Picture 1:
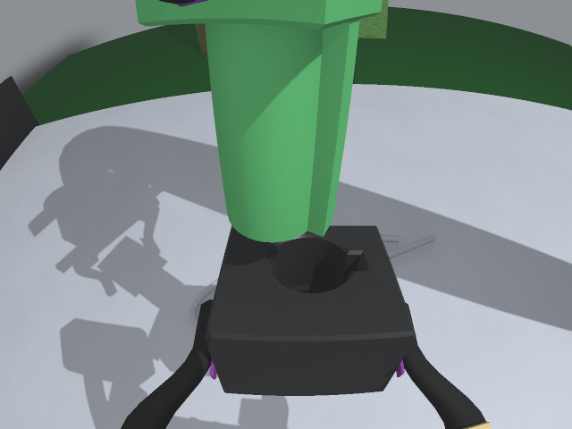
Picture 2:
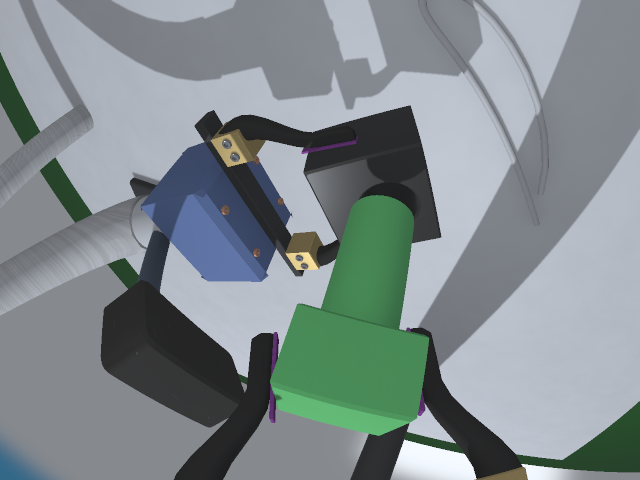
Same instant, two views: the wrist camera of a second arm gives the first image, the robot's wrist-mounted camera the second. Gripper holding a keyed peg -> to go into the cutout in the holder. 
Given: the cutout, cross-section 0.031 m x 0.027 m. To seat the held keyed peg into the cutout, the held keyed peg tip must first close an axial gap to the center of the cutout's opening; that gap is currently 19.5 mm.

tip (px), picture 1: (272, 210)
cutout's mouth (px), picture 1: (310, 260)
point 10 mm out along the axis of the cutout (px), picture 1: (312, 235)
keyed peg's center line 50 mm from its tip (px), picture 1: (270, 22)
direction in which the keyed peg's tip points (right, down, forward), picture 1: [-0.02, 0.72, 0.69]
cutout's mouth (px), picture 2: (389, 207)
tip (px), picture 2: (382, 218)
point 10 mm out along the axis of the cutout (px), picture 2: (390, 222)
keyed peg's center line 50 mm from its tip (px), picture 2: (355, 336)
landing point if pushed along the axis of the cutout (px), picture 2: (380, 187)
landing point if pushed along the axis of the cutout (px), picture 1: (273, 261)
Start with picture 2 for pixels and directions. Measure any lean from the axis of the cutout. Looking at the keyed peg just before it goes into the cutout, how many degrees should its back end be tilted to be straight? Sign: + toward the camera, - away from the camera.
+3°
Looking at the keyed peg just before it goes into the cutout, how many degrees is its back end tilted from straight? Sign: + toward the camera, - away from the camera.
-3°
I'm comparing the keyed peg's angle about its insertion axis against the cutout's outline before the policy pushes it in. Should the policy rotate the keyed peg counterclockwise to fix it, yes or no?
Yes.
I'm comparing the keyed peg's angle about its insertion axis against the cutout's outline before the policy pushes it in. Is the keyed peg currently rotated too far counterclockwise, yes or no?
No.
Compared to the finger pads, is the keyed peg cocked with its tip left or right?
right
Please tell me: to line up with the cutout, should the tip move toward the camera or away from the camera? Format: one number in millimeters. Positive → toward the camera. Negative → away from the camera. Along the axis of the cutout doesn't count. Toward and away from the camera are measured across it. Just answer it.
-11.5
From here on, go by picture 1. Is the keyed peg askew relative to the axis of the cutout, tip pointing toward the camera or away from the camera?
away
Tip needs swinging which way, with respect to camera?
Toward the camera.
